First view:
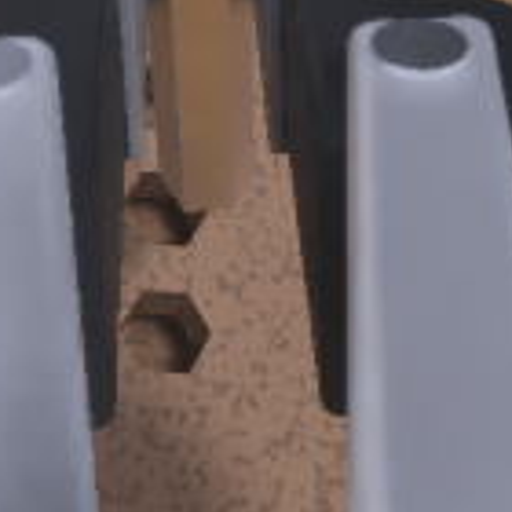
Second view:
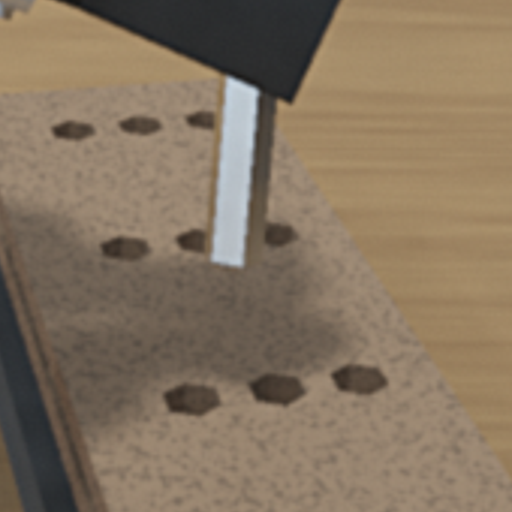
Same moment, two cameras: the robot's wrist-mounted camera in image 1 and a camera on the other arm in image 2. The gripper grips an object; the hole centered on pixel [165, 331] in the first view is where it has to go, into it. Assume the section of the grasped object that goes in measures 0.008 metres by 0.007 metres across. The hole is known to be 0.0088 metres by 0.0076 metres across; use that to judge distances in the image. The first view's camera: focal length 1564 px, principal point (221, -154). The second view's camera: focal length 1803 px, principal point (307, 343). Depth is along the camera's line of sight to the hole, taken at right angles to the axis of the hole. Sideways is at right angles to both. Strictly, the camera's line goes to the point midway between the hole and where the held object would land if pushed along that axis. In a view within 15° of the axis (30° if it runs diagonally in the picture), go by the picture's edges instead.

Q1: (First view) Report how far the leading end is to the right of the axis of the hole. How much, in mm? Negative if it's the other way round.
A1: -2.5
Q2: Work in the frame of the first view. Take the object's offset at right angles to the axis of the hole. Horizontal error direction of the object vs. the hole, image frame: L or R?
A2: L
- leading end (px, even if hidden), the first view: (207, 177)
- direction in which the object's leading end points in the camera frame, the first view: [0.02, 0.70, 0.71]
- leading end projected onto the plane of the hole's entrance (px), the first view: (161, 276)
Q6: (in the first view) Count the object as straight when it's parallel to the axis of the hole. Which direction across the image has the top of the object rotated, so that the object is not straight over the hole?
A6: Left
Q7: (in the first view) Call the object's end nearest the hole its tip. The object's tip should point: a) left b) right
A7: a
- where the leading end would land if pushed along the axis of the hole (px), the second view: (228, 393)
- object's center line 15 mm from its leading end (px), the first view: (202, 71)
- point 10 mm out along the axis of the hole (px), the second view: (193, 338)
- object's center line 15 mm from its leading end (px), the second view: (242, 150)
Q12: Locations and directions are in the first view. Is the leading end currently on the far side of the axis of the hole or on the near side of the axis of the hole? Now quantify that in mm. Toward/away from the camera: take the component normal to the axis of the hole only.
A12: 4.6 mm to the far side
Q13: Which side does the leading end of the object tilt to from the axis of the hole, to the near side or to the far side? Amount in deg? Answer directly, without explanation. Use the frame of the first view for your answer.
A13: 0°
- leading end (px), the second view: (233, 261)
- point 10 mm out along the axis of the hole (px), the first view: (186, 289)
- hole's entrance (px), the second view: (192, 399)
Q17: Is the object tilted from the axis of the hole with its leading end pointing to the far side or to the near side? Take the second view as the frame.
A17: near side
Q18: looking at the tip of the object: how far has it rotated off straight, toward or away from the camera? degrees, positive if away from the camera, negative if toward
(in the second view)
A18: -14°
